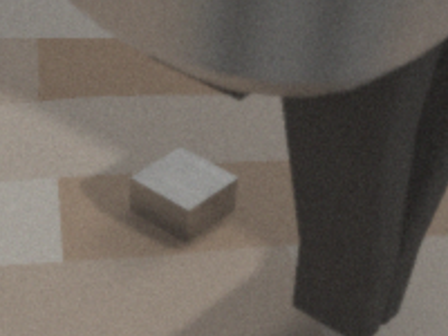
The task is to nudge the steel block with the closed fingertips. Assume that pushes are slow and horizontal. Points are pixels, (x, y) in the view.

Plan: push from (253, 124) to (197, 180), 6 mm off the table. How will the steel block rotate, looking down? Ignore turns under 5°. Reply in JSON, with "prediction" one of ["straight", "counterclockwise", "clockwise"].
{"prediction": "straight"}
